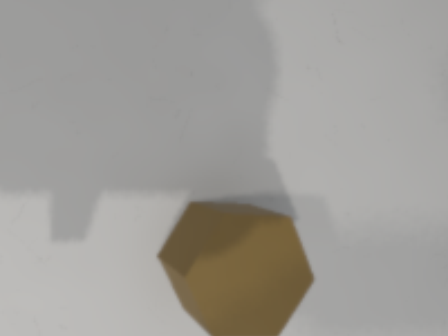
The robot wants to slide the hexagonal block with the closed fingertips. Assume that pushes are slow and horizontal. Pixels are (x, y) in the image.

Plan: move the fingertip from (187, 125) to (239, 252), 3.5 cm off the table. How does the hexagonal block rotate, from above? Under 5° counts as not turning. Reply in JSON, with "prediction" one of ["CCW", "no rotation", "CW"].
{"prediction": "no rotation"}
